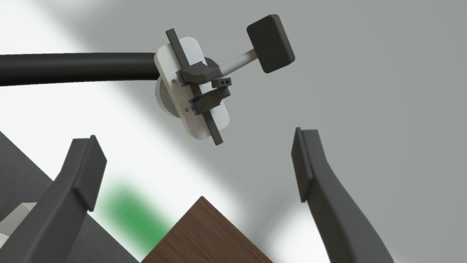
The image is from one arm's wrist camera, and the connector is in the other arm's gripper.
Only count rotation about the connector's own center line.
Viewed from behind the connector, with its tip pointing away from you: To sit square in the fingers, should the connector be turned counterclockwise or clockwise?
Clockwise
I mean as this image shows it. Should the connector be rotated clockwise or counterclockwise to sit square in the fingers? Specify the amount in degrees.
Counterclockwise, 16°
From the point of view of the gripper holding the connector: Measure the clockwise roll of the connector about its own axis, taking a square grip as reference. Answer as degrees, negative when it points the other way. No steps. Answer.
-16
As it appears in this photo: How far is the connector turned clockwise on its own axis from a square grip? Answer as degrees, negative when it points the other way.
16
